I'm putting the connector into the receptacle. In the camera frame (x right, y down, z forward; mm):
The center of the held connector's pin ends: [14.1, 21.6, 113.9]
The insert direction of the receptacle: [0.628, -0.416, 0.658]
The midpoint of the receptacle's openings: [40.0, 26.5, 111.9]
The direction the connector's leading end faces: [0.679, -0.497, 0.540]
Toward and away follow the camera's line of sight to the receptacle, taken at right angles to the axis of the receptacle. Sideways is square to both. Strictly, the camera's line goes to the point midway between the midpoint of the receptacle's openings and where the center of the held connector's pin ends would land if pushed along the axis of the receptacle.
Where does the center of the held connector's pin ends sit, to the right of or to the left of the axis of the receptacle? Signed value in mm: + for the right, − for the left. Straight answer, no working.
-22.4

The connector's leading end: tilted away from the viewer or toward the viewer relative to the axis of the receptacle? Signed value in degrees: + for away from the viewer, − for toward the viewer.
-9

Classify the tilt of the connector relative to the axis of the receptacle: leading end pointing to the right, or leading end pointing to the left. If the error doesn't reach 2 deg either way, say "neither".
neither
